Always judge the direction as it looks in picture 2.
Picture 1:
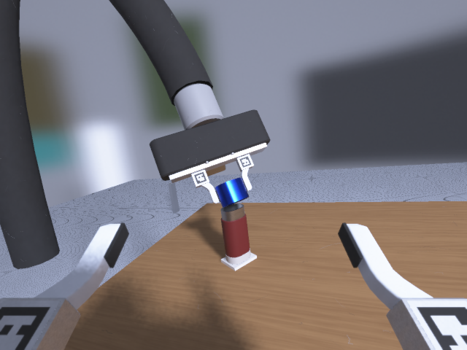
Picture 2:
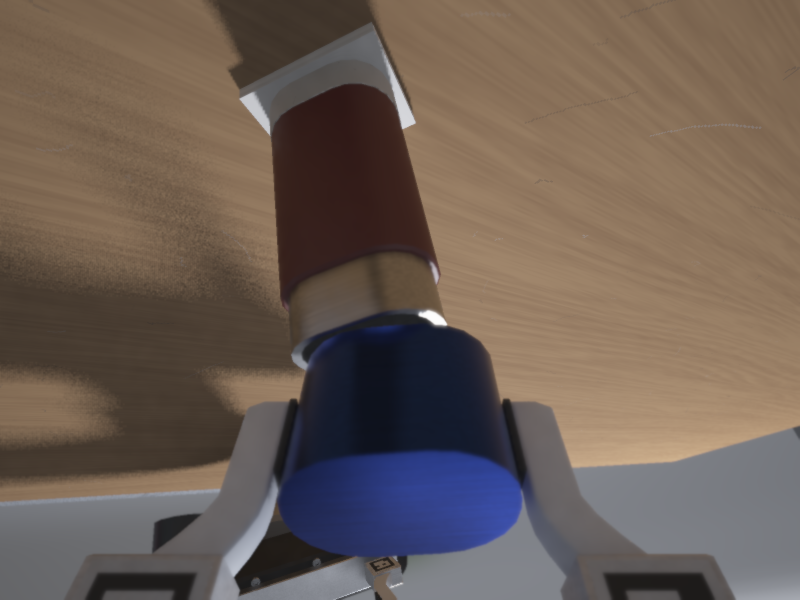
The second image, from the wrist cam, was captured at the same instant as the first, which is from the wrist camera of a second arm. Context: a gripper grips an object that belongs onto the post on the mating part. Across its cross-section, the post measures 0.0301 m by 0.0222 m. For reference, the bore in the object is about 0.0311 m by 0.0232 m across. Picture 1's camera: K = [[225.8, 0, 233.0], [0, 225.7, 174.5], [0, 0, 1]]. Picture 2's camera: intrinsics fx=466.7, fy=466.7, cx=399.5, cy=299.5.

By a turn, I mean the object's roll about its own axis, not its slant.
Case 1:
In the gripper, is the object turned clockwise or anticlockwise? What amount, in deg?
Anticlockwise, 6.4°
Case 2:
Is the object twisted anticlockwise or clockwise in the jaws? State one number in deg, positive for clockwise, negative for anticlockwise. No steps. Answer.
-6.4
